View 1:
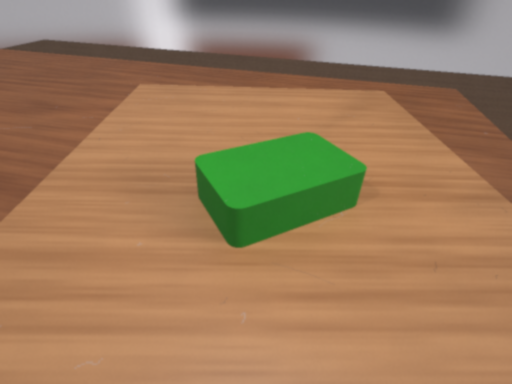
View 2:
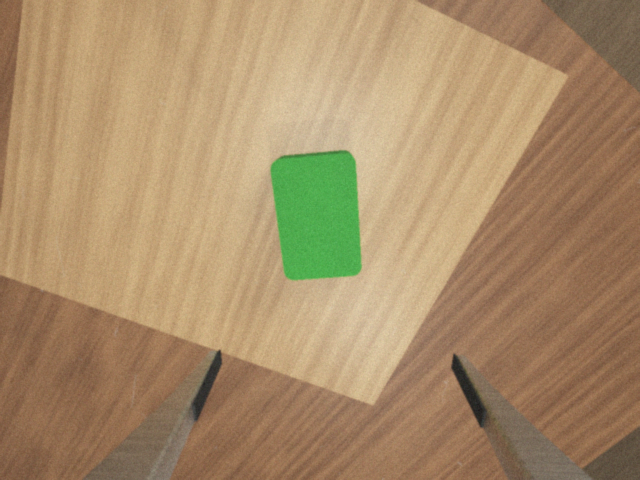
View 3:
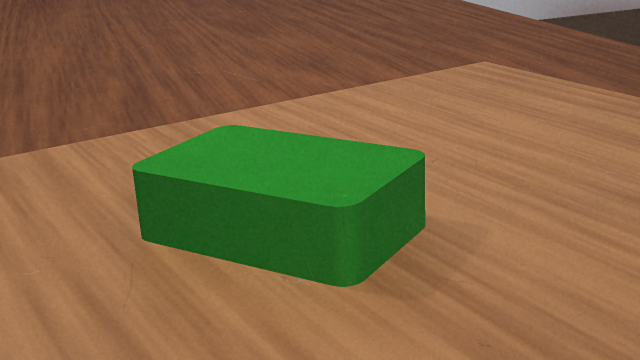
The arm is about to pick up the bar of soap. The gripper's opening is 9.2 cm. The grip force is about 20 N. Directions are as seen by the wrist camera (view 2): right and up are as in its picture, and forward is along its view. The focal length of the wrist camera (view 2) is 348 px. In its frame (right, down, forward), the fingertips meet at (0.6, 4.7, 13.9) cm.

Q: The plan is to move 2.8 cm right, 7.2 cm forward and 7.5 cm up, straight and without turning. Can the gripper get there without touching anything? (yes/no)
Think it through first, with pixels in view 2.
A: Path of the gripper's tip: (336, 358) to (376, 193)
Height above the table: 12.5 cm to 3.1 cm
Nothing is in the way.
Answer: yes

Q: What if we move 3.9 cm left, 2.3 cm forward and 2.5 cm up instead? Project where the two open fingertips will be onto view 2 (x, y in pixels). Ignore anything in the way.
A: (152, 286) and (349, 289)

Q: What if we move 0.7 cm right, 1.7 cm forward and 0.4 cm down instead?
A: (248, 352) and (453, 355)
